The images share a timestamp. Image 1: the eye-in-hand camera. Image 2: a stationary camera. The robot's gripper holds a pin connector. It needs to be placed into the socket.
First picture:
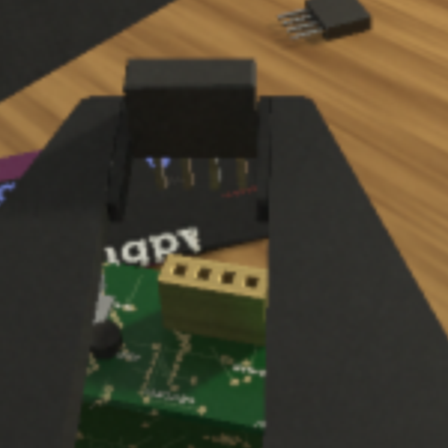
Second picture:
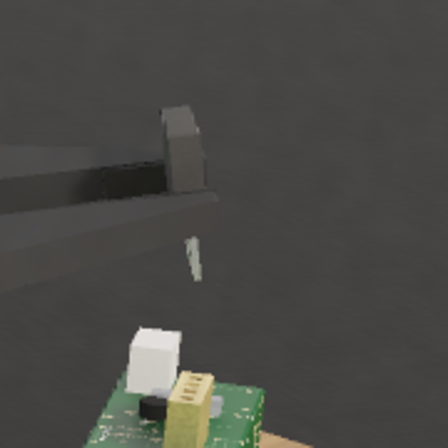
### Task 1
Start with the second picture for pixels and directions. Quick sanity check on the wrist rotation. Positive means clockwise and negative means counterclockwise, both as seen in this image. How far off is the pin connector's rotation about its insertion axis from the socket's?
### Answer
-12.9°
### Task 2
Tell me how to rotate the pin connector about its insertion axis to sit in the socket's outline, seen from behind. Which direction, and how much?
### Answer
Clockwise, 12.9 degrees
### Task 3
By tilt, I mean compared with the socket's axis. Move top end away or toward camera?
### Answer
away
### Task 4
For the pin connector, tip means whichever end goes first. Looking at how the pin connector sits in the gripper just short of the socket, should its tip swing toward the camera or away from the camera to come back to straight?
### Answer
Its tip should swing 2.9° toward the camera.
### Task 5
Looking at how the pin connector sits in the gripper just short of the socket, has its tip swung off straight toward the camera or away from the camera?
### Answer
Its tip has swung 2.9° away from the camera.
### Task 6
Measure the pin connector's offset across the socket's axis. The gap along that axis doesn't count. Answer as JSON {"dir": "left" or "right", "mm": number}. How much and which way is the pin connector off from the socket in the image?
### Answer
{"dir": "left", "mm": 2}
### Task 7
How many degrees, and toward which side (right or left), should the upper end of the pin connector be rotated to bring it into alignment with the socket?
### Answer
11.2° to the right
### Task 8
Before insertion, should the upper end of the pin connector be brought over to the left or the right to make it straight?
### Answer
right
